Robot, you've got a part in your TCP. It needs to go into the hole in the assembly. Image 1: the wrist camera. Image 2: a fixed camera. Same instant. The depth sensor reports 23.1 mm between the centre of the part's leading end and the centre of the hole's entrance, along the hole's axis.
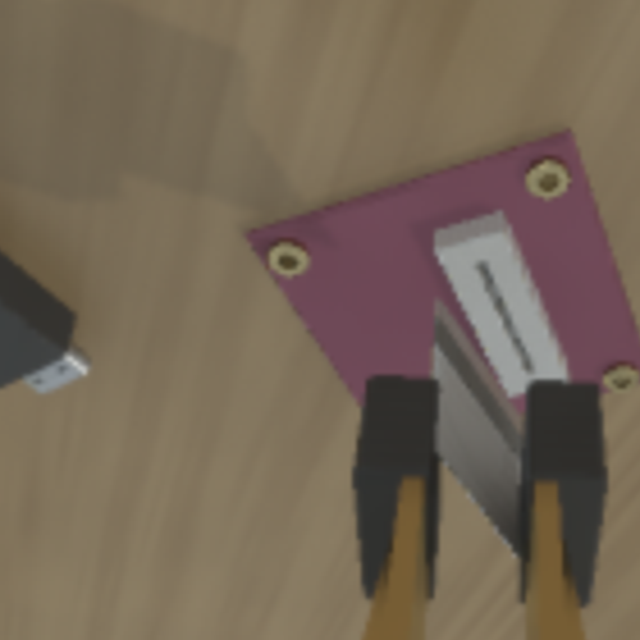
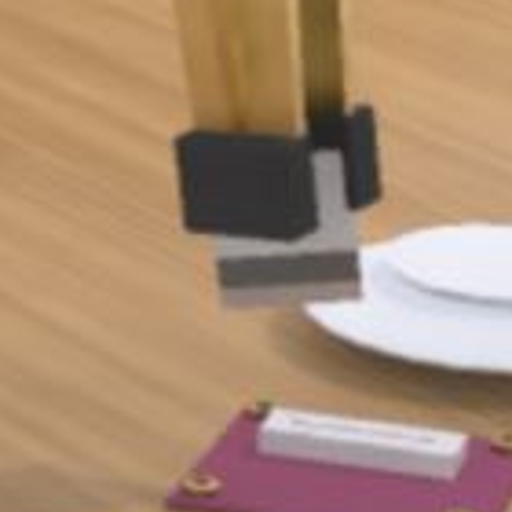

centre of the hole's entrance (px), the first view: (506, 321)
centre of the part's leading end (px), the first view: (483, 365)
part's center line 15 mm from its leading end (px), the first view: (481, 434)
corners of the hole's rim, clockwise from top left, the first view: (474, 265), (484, 262), (535, 372), (526, 374)
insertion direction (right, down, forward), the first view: [-0.03, -0.79, 0.61]
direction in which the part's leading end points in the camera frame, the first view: [0.04, -0.70, 0.71]
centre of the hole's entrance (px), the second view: (363, 430)
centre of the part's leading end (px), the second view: (292, 305)
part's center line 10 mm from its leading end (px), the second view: (287, 253)
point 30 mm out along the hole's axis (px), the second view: (371, 280)
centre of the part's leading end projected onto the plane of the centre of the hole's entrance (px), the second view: (287, 420)
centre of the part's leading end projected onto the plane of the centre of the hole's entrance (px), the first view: (477, 260)

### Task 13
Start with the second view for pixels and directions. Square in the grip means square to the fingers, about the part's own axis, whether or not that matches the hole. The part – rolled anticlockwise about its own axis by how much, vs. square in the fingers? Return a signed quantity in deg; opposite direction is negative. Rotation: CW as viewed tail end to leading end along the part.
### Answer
29.2

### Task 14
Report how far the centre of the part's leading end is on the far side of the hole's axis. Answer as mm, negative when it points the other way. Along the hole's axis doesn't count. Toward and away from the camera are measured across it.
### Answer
3

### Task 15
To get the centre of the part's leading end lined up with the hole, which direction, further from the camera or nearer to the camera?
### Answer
nearer

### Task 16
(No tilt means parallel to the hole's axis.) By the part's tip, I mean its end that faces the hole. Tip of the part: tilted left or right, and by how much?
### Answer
Right by 8.5°

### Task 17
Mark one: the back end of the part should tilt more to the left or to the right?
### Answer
right

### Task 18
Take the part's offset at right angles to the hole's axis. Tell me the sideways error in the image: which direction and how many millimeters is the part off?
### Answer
Left, 15 mm

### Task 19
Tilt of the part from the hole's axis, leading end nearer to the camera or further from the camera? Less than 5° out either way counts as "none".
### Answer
none

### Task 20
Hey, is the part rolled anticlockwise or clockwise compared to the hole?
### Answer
anticlockwise

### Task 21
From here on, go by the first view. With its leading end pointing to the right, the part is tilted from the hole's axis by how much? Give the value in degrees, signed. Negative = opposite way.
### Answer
3.2
